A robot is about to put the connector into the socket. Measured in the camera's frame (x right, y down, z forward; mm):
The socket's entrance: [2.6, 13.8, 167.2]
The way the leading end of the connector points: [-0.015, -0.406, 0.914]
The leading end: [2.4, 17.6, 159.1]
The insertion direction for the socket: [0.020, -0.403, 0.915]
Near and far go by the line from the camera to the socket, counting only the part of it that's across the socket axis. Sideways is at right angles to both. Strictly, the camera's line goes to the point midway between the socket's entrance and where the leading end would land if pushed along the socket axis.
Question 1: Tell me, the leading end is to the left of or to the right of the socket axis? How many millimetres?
0.0 mm

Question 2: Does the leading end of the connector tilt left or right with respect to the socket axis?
left

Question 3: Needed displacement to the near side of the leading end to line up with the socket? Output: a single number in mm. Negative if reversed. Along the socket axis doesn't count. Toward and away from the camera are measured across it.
+0.2
